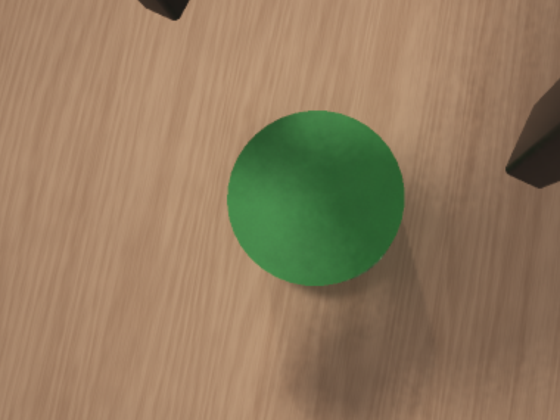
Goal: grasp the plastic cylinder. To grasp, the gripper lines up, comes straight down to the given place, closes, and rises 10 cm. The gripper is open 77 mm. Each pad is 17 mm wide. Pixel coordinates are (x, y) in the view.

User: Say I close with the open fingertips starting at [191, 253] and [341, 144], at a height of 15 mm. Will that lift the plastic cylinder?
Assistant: No
